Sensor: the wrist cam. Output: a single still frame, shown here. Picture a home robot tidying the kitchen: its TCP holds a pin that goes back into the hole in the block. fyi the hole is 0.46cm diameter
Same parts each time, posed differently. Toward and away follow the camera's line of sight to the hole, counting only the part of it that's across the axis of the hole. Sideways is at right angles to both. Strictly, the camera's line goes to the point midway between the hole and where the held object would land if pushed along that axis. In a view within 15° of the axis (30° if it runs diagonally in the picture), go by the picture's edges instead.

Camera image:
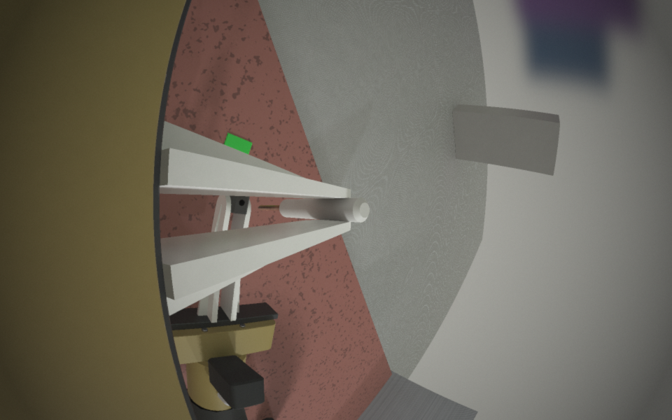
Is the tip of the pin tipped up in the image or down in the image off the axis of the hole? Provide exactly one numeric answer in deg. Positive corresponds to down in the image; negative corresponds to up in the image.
9
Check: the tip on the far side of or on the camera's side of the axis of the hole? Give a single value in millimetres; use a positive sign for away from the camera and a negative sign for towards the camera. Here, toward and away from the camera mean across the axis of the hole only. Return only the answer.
8.5

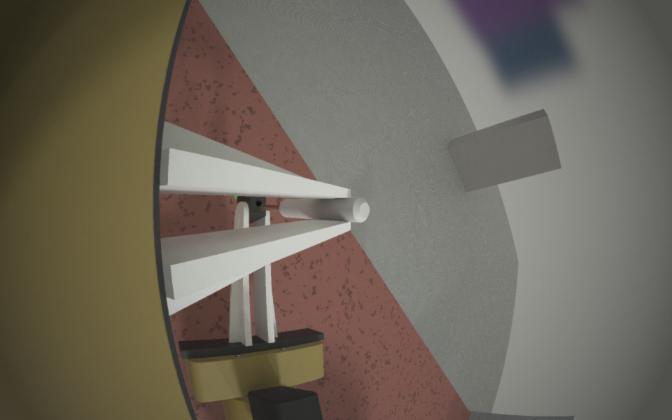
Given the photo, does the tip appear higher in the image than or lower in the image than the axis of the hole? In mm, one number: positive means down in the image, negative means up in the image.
2.0
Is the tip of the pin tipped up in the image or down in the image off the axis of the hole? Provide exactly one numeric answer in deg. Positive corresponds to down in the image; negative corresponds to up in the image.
-14
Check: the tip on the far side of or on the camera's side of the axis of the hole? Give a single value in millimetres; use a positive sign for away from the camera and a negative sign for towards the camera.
-2.5

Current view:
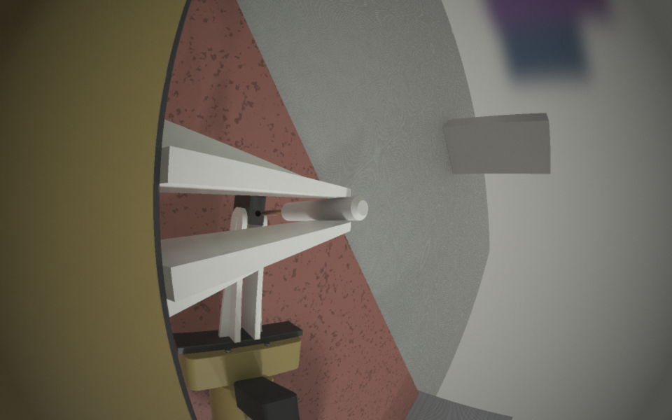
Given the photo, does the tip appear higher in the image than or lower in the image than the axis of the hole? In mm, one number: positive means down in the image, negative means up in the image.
-0.2
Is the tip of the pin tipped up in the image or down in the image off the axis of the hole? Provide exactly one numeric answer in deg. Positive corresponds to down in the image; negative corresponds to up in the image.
3
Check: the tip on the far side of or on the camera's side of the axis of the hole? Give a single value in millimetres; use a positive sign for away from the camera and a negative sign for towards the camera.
1.5

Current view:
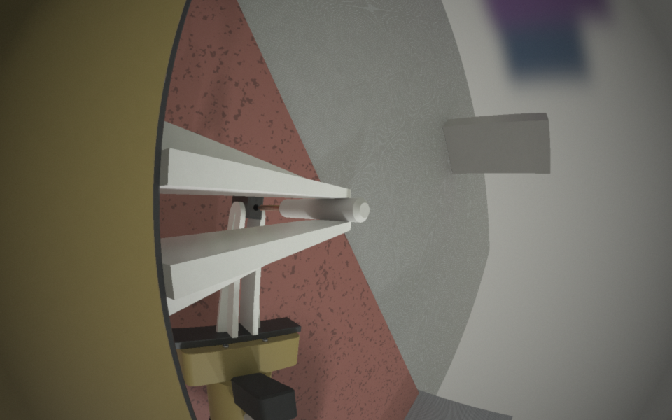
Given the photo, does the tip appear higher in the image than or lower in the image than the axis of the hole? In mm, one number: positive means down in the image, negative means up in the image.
0.0
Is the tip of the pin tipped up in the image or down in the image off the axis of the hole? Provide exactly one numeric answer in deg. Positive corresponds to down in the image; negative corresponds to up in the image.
0
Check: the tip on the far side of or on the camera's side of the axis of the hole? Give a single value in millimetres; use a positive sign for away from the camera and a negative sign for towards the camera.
0.0

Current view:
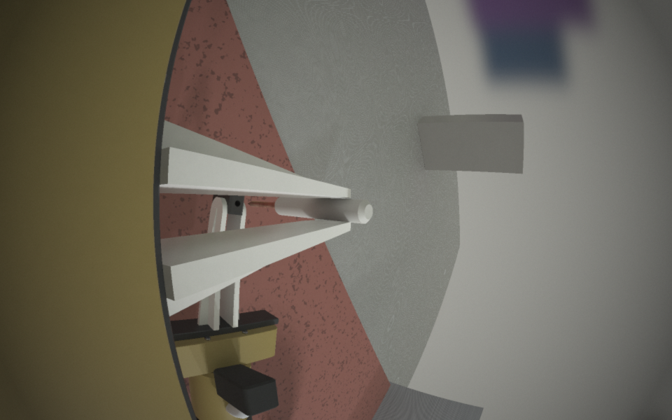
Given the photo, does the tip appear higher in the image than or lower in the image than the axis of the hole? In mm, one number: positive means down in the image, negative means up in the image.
-0.5
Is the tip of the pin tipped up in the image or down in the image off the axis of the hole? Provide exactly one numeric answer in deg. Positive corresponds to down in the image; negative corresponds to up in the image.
0

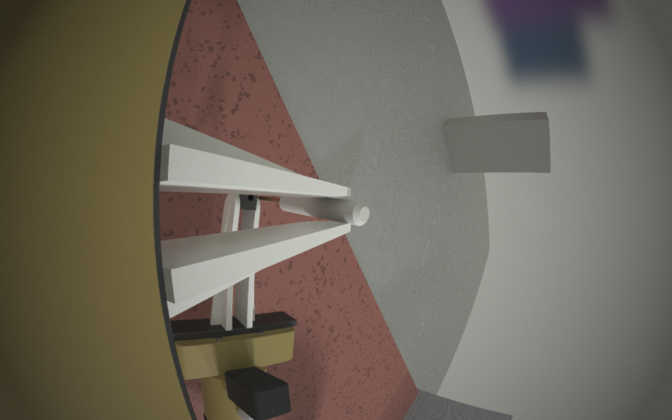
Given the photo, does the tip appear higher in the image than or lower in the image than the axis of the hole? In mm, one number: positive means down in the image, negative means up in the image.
0.2
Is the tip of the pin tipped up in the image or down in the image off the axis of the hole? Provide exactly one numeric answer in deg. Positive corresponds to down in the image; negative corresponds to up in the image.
-5
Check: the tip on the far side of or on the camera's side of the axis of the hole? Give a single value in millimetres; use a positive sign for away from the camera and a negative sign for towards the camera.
3.6

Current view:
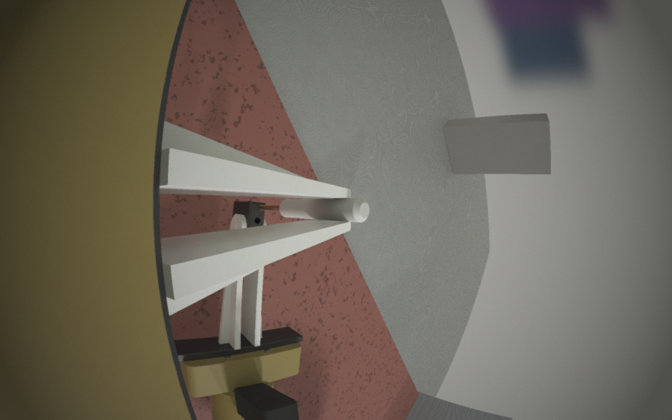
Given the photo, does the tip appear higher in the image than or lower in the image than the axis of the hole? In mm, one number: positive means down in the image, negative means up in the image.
-9.1
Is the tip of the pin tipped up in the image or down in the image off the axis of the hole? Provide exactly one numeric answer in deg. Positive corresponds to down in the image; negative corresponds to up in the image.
0

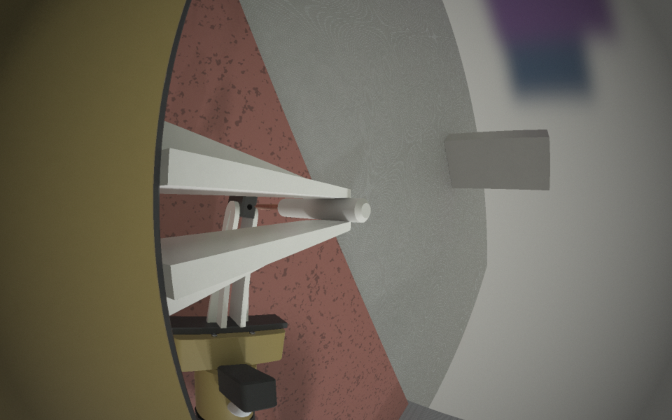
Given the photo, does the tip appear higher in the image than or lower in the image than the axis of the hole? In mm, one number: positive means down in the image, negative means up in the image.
-0.4
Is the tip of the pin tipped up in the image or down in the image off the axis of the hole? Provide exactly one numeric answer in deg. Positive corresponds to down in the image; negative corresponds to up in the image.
0
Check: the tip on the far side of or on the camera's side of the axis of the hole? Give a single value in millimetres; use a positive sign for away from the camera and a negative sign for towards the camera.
-5.5
